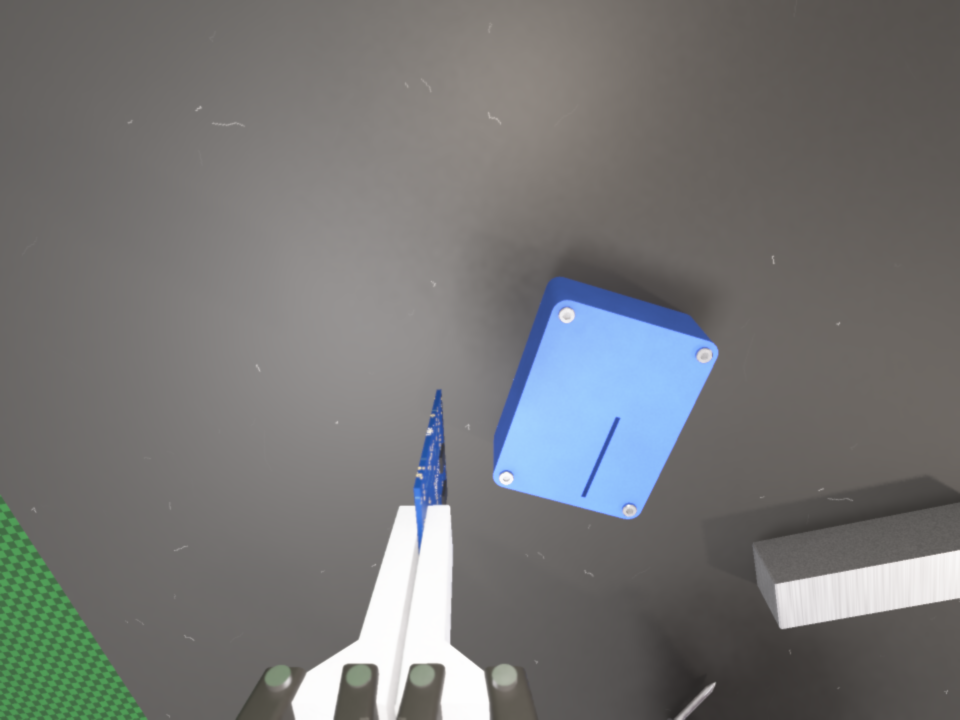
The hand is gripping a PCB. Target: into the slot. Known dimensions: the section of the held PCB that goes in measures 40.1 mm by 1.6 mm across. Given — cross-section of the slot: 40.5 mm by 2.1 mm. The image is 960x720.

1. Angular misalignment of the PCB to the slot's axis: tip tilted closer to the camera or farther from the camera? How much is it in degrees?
4 deg farther
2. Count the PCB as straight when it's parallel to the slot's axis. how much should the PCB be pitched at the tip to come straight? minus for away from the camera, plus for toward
+4°
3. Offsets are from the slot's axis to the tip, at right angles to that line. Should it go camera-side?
No.
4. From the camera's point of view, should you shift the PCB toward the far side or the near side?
The far side
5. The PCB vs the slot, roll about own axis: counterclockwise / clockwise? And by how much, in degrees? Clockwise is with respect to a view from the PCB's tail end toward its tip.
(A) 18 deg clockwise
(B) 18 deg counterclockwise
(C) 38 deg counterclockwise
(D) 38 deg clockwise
B
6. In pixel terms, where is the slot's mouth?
(600, 458)
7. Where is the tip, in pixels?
(442, 442)
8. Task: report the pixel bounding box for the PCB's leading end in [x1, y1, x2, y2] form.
[436, 389, 447, 491]
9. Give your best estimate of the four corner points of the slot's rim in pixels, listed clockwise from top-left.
(615, 416), (620, 417), (585, 497), (580, 496)
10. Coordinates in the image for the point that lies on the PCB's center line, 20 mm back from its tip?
(437, 471)
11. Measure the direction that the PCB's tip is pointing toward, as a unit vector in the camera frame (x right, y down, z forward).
[0.02, -0.35, 0.94]
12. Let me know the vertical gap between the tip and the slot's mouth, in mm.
33.0
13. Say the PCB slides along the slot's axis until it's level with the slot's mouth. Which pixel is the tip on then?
(449, 399)
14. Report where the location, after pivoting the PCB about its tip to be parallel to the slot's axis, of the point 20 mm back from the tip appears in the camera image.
(437, 474)
